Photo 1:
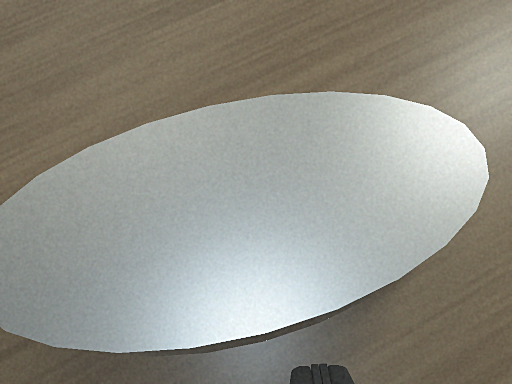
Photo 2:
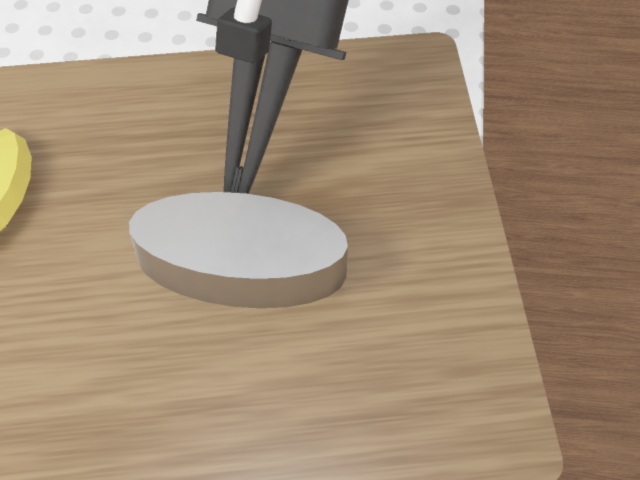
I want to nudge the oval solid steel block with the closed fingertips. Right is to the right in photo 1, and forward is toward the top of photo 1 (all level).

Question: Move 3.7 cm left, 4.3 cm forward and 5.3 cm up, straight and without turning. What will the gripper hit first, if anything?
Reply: The oval solid steel block

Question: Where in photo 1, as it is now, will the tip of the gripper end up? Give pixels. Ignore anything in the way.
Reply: (180, 184)

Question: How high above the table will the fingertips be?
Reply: 6.8 cm
